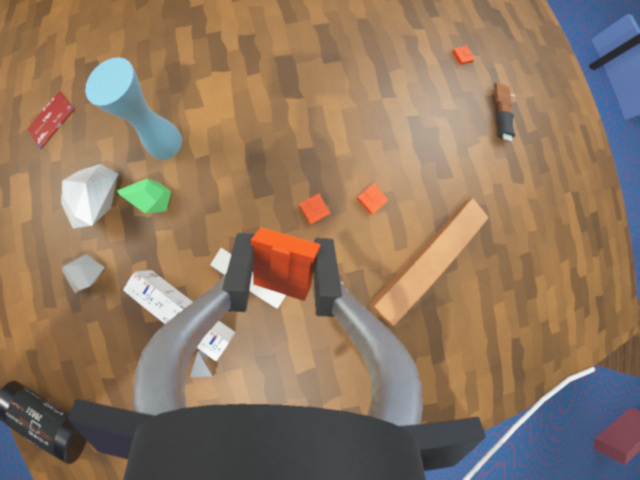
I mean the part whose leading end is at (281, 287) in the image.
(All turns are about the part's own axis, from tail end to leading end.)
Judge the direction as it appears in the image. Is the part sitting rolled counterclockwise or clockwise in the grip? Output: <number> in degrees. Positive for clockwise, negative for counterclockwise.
19
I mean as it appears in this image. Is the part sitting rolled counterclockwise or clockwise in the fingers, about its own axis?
Clockwise
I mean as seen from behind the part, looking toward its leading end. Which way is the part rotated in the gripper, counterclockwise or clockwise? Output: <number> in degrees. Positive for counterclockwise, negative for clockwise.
-19
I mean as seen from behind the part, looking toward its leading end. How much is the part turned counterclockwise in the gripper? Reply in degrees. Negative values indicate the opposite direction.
-19
